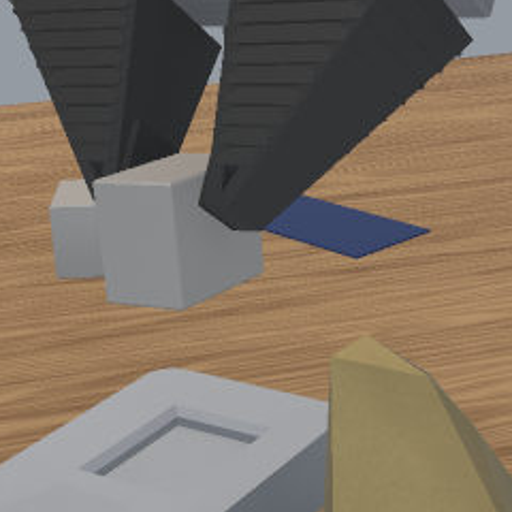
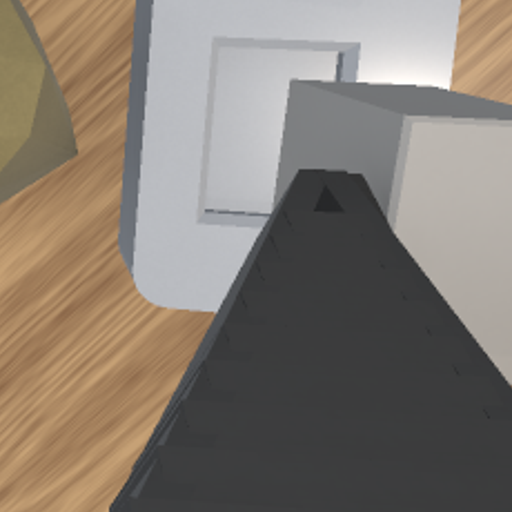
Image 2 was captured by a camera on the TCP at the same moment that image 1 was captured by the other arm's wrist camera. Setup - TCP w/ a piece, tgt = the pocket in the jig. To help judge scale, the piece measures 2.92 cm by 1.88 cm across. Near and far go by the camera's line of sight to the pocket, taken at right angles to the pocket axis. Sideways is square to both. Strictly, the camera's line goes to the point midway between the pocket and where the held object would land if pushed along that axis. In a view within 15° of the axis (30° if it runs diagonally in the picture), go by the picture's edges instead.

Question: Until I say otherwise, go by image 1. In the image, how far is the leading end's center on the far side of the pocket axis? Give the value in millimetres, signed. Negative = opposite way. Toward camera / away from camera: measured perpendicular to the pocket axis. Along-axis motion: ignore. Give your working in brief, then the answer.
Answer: Image 1: leading end at (187, 288), pocket at (176, 448)
Image 2: leading end at (342, 184), pocket at (276, 135)
Let g be the gap along the axis, d the offset away from image 1's camera, and s the offset to the right in image 1
s ≈ 4.3 mm
In image 1 it looks 32.4 mm out along the axis: 0.89 g + 0.45 d = 32.4
In image 2 it looks 10.2 mm out along the axis: 0.38 g + 0.78 d - 0.49 s = 10.2
Solving: g = 37.7 mm, d = -2.6 mm
=> -2.6
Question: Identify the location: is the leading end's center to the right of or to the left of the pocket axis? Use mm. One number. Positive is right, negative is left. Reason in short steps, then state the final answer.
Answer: Leading end at (187, 288), pocket at (176, 448)
Gap along the axis ≈ 37.4 mm
Pushed straight in, it lands at (196, 451)
Its miss has a component of 19.5 px right
Scale that way ≈ 4.57 px/mm
Offset = 19.5 / 4.57 = 4.3 mm
=> +4.3
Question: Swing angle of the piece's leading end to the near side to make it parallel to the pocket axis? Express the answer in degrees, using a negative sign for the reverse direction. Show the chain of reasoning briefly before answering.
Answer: Leading end at (187, 288)
20 mm back along its center line: (177, 190)
If it were straight, that would be at (182, 192)
The difference has a component of 3.1 px to the far side
At about 1.47 px/mm, that's 3.1 / 1.47 = 2.1 mm
Its rear end leans asin(2.1 / 20) = 6° that way, so its leading end points to the near side
=> -6
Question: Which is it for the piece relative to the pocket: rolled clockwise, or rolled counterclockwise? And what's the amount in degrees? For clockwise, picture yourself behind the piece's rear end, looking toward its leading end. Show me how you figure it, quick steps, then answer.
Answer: Across its leading end, its midline runs from (153, 285) to (223, 291)
Matched to the pocket, that would run from (152, 285) to (223, 291)
So it's rolled about 1° clockwise
=> Clockwise, 1°
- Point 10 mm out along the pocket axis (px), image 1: (174, 406)
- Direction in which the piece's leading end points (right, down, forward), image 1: [0.08, 0.91, 0.40]
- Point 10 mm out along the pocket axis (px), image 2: (297, 145)
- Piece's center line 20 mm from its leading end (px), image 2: (444, 239)
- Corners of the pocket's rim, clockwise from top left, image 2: (222, 47), (348, 52), (330, 223), (207, 214)
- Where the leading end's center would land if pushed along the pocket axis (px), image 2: (249, 137)
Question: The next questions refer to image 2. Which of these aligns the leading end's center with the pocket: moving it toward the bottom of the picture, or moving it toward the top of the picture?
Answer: Up
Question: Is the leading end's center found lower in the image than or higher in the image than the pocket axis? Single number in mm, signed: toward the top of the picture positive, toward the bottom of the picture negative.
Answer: -2.5
